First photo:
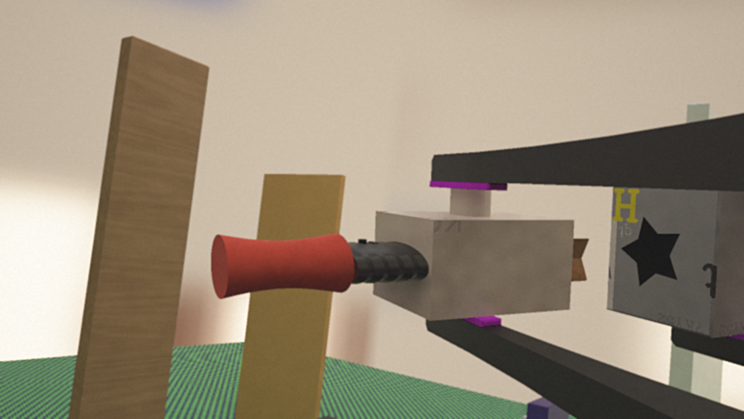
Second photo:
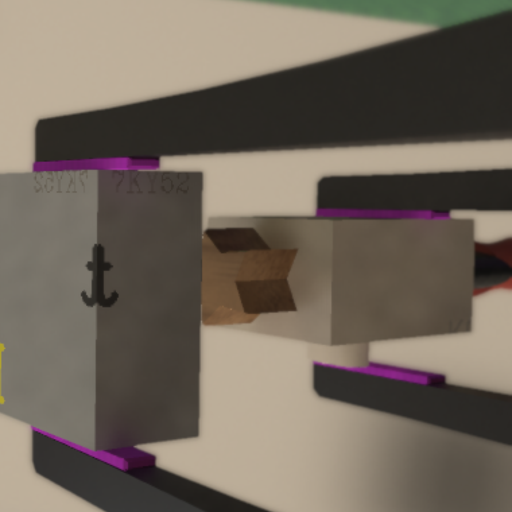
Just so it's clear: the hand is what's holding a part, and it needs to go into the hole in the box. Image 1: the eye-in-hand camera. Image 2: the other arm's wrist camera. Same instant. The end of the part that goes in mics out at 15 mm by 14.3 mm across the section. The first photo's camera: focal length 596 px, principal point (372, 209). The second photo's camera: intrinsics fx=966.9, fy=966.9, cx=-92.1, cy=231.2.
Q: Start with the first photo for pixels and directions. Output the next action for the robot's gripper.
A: Shift the part 5.1 mm toward the camera. Then guide it straight in.
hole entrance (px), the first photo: (651, 252)
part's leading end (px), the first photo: (568, 255)
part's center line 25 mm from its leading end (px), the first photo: (476, 258)
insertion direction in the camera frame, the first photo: [0.90, 0.01, 0.44]
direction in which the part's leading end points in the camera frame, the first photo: [0.91, 0.01, 0.41]
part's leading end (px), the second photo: (214, 278)
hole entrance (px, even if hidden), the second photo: (122, 292)
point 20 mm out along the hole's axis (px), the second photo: (234, 286)
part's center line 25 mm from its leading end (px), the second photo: (329, 273)
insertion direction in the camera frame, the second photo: [-0.90, 0.01, -0.43]
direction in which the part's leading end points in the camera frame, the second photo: [-0.89, 0.01, -0.45]
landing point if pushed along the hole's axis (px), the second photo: (100, 284)
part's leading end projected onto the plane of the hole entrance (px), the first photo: (633, 253)
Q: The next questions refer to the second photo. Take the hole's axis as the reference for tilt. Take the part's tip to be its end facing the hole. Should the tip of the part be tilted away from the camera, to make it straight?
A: Yes
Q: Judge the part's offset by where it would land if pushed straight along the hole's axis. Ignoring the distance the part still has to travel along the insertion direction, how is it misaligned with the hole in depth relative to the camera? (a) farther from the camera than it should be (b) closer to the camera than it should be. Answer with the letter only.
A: a
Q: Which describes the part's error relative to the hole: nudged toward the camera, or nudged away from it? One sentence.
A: It's nudged away from the camera.
